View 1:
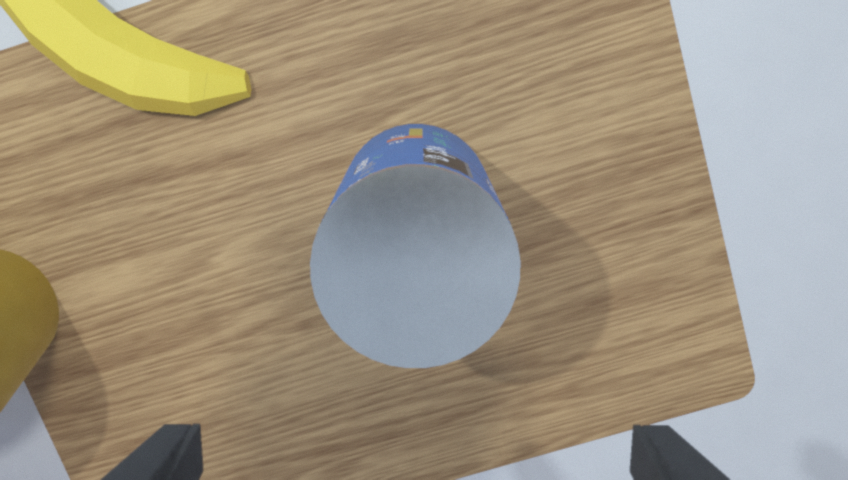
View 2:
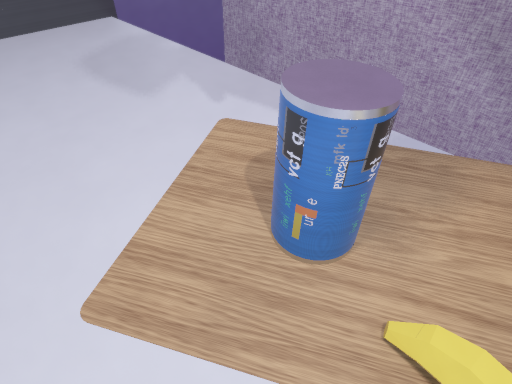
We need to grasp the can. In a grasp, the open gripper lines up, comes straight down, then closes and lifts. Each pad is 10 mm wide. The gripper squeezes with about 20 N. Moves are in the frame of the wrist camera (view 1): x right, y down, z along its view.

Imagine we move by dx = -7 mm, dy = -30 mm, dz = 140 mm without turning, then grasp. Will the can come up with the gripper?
Yes

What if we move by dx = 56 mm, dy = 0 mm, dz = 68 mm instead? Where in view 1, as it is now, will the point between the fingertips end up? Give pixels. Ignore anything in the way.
(626, 383)

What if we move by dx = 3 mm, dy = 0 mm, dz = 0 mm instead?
(431, 447)

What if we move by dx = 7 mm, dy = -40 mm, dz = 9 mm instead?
(451, 232)

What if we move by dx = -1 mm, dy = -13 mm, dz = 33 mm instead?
(413, 351)

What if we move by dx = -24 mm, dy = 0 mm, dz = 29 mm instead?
(311, 414)

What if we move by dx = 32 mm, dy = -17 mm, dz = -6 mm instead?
(593, 363)

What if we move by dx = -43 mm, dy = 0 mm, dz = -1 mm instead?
(185, 448)
